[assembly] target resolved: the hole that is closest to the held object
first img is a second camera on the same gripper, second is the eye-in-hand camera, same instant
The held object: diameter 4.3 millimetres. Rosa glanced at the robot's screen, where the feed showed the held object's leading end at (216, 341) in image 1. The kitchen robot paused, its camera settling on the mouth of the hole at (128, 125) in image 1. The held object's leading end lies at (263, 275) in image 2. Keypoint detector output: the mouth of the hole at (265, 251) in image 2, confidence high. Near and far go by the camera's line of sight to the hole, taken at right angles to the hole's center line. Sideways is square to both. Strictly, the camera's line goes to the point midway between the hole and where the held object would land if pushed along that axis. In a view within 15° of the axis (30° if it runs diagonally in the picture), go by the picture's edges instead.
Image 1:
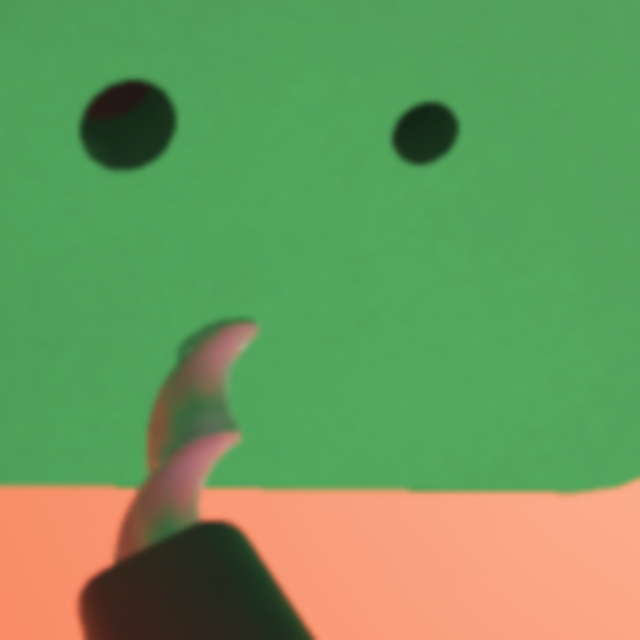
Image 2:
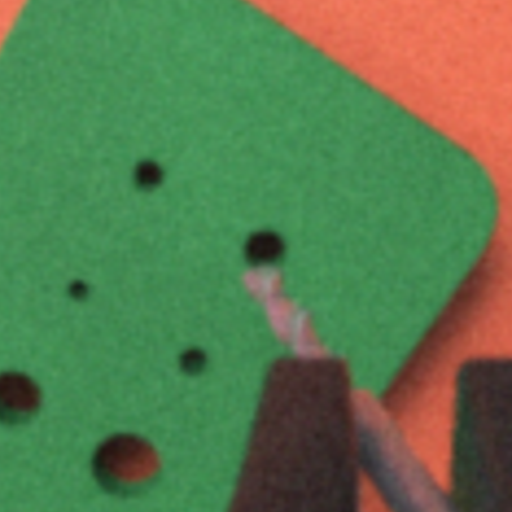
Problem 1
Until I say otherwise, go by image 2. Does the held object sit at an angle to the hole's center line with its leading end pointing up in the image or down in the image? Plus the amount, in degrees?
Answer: up, 9°
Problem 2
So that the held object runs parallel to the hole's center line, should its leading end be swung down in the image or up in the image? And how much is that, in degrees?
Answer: down, 9°
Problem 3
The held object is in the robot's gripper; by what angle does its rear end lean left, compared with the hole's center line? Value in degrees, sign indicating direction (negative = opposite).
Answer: -15
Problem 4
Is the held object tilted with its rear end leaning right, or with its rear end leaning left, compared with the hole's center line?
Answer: right
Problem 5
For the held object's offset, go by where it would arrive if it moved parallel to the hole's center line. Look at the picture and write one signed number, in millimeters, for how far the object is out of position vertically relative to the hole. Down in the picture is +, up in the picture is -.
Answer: -1.5 mm
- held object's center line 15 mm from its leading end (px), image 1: (178, 496)
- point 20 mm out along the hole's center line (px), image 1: (199, 304)
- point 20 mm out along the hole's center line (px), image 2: (263, 287)
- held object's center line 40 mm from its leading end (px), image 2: (385, 455)
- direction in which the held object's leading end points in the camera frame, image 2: [-0.26, -0.49, 0.83]
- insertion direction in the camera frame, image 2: [0.00, -0.36, 0.93]
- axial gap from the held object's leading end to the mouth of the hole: 21.2 mm
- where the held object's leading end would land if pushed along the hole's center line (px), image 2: (265, 238)
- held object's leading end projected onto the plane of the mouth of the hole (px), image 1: (139, 148)
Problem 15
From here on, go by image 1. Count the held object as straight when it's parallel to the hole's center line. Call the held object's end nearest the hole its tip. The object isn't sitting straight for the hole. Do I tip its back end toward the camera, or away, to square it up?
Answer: Away
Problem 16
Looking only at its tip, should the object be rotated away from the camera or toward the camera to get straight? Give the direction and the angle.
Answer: Toward the camera, 8°
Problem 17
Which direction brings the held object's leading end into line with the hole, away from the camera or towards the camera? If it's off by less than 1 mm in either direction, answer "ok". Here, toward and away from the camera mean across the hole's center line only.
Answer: towards
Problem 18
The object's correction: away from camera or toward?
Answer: Toward the camera.
